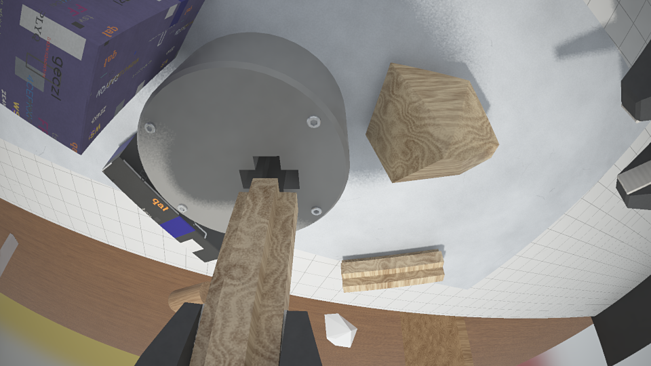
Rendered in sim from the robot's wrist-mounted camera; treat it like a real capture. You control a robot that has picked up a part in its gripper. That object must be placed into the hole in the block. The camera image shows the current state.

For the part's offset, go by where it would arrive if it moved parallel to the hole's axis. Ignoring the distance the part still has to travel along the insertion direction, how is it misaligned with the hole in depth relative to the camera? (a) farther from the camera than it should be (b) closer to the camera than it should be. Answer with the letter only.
a
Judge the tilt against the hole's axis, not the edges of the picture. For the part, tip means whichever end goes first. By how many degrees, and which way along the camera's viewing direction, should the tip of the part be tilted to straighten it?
4° toward the camera
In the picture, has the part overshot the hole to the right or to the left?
It has overshot to the right.
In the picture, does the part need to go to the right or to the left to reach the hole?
It needs to go to the left.
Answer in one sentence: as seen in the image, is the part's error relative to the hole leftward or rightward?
Its error is rightward.
